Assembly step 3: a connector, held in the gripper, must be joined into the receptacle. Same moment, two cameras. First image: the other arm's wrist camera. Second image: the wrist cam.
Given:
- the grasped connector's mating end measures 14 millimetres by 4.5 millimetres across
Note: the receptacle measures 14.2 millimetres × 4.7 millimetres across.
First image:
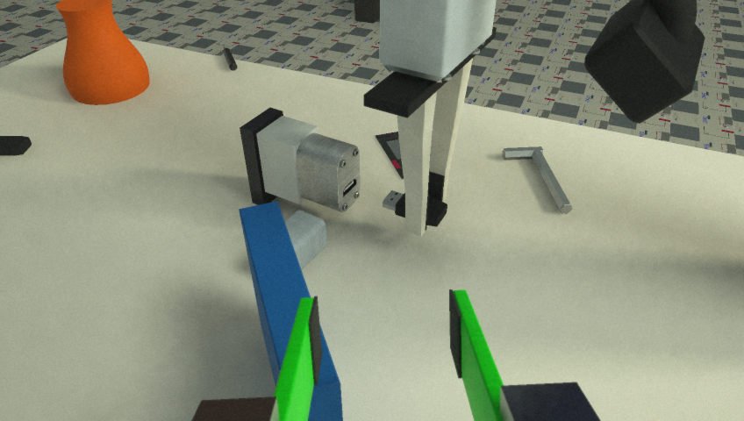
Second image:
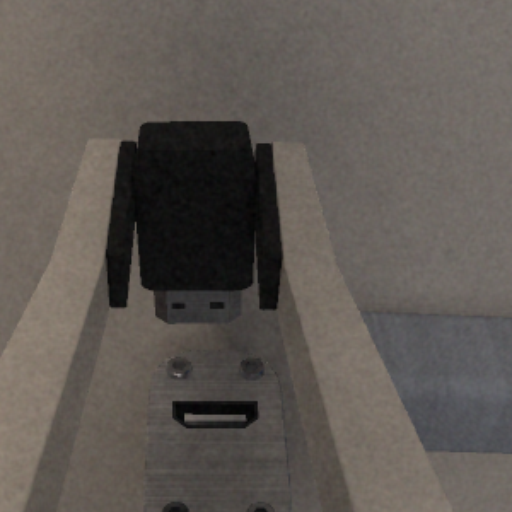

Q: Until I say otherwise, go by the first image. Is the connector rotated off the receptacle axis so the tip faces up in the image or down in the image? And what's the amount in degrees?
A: Down, 0.6 degrees

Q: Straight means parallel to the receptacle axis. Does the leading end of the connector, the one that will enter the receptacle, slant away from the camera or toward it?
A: toward

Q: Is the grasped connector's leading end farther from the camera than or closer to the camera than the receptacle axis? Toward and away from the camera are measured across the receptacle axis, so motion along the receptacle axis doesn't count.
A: Farther
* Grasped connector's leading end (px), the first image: (387, 197)
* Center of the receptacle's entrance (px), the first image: (349, 186)
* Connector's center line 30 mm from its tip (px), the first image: (434, 212)
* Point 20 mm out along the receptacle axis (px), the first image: (378, 196)
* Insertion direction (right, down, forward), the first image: [-0.86, -0.31, 0.40]
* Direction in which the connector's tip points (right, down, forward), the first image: [-0.88, -0.30, 0.36]
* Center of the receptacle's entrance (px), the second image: (215, 414)
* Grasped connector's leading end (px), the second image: (198, 314)
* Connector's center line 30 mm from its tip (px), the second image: (194, 164)
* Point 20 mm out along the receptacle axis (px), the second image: (218, 338)
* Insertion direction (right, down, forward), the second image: [-0.02, 0.78, 0.63]
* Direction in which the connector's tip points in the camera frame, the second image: [0.01, 0.79, 0.62]
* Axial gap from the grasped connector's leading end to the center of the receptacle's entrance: 24.2 mm
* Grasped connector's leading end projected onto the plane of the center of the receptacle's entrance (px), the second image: (196, 409)
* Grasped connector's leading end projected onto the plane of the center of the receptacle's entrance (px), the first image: (352, 185)

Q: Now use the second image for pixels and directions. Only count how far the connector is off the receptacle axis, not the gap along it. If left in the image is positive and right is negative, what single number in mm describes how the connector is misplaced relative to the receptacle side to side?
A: +3.5 mm
